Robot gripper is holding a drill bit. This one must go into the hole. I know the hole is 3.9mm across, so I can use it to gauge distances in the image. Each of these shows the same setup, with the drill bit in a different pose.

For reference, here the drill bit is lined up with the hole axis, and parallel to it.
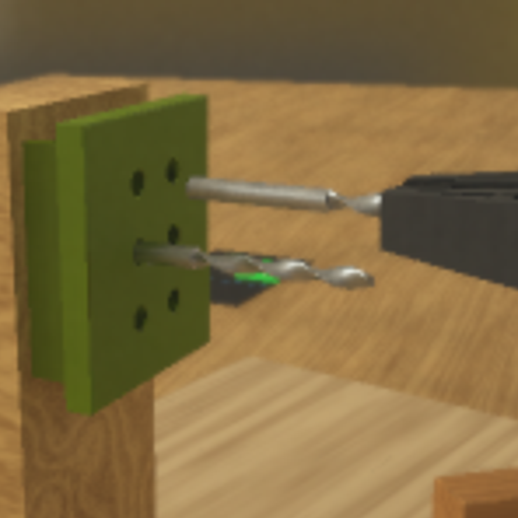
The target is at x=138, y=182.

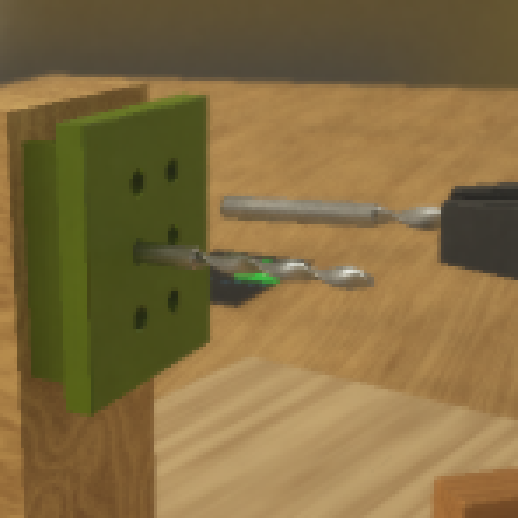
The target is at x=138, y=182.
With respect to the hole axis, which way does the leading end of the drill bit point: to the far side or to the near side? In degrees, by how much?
Near side, 8.9 degrees
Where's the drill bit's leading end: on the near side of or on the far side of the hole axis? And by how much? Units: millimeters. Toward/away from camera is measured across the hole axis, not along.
Near side, 1 mm
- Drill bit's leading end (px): x=223, y=207
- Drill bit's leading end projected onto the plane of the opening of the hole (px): x=134, y=197
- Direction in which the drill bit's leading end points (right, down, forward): [-0.94, -0.06, 0.35]

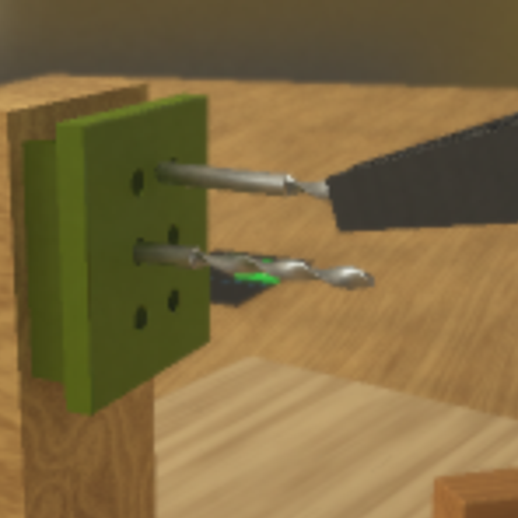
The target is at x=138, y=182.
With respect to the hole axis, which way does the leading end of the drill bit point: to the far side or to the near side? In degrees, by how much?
Far side, 2.1 degrees
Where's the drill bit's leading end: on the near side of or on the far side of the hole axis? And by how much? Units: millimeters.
Far side, 6 mm
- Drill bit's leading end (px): x=160, y=172
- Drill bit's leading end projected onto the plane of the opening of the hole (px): x=159, y=172
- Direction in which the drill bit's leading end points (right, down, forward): [-0.85, -0.12, 0.52]

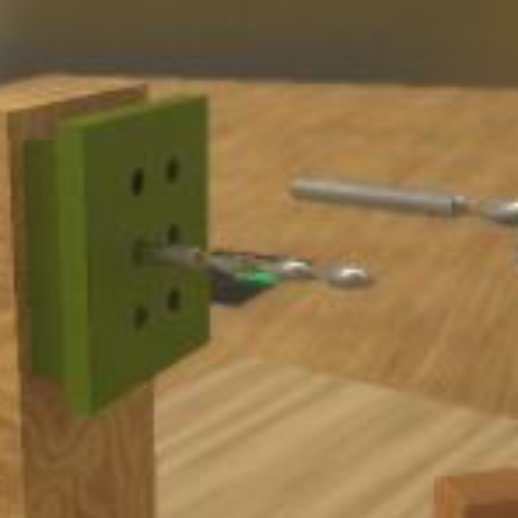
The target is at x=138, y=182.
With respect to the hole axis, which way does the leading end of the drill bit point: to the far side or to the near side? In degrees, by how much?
Near side, 0.8 degrees
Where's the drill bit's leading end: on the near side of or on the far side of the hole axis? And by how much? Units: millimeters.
Near side, 7 mm
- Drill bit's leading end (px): x=293, y=186
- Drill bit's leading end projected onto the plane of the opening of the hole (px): x=114, y=170
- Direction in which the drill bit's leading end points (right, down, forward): [-0.87, -0.14, 0.47]

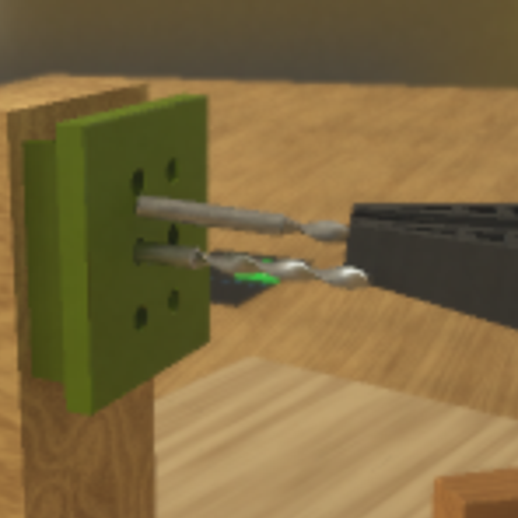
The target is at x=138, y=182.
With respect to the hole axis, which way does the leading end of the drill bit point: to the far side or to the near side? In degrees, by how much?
Near side, 19.9 degrees
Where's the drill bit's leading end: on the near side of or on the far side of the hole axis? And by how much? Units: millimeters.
Near side, 1 mm
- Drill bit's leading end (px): x=137, y=205
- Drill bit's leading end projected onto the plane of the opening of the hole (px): x=133, y=204
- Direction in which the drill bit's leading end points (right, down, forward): [-0.98, -0.14, 0.16]

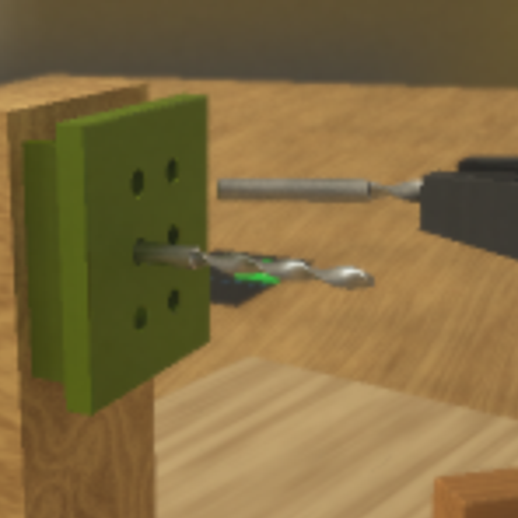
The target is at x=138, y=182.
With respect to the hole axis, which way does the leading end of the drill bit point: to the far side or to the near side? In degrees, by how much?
Near side, 17.2 degrees
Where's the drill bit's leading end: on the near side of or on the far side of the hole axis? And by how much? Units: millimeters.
Far side, 3 mm
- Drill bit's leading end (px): x=217, y=189
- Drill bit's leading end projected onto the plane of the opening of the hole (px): x=147, y=182
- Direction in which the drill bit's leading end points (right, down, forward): [-0.98, -0.02, 0.21]

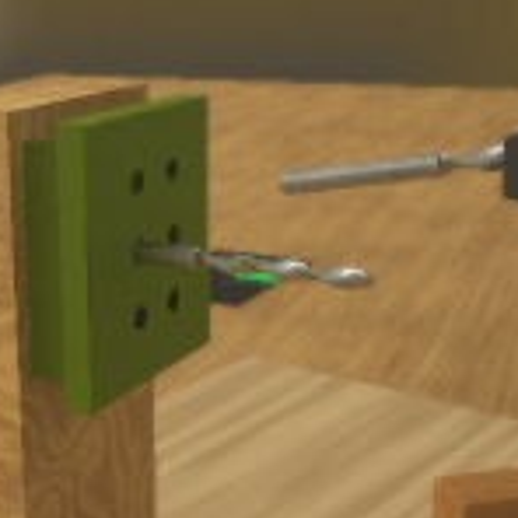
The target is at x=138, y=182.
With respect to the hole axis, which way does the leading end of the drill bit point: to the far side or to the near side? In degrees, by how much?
Near side, 6.8 degrees
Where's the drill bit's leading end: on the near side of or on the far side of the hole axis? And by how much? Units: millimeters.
0 mm
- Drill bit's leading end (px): x=283, y=184
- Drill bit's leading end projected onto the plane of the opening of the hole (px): x=138, y=171
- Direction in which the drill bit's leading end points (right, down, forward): [-0.92, 0.10, 0.38]

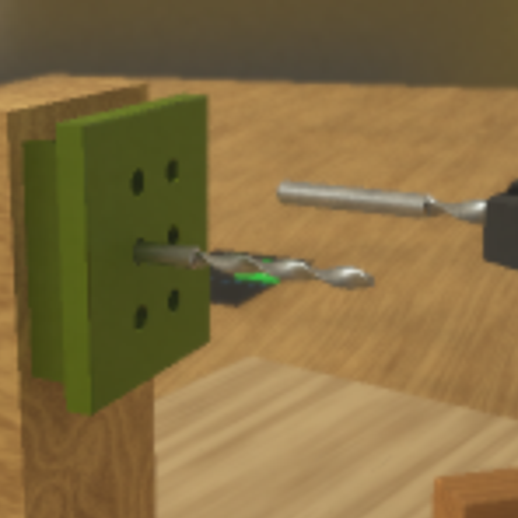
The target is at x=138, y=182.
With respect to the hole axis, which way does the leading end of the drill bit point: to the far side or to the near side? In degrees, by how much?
Far side, 2.5 degrees
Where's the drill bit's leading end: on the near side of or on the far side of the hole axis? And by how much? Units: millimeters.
Far side, 2 mm
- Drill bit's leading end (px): x=281, y=192
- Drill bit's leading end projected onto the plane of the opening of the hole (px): x=146, y=179
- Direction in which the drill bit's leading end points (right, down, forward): [-0.85, -0.11, 0.52]
